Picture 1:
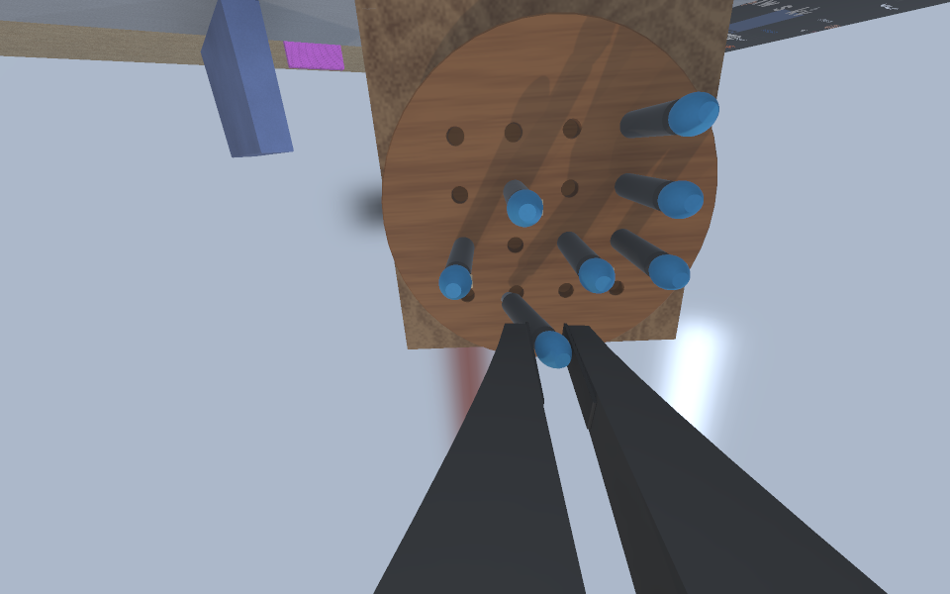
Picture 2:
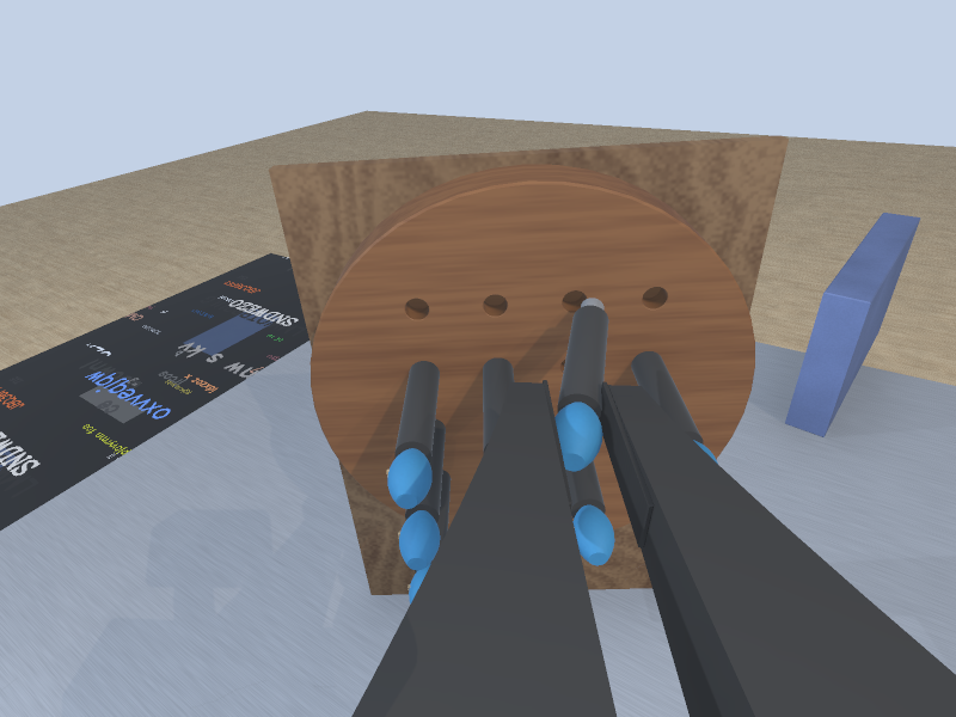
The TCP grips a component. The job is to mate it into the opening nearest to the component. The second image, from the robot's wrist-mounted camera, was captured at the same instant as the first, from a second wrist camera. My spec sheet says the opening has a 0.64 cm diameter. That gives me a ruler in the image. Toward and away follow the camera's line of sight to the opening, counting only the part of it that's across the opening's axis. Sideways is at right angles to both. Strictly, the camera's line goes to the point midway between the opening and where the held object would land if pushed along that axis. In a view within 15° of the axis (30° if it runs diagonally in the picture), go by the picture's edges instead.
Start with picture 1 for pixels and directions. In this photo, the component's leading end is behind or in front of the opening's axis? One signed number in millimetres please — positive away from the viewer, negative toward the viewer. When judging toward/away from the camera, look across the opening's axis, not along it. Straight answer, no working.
0.1

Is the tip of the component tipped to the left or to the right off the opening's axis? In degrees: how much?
13° left

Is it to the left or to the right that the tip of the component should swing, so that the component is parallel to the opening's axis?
right
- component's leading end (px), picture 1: (507, 298)
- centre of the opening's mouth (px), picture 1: (516, 292)
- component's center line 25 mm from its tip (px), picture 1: (527, 320)
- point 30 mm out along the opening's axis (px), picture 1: (522, 323)
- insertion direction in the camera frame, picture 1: [0.02, -0.39, 0.92]
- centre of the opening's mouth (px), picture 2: (574, 302)
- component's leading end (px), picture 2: (592, 307)
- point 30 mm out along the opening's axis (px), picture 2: (594, 364)
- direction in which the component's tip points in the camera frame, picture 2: [0.24, -0.57, 0.79]
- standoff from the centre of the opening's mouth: 4.5 mm
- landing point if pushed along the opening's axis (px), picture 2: (589, 299)
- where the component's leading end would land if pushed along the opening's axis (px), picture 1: (507, 294)
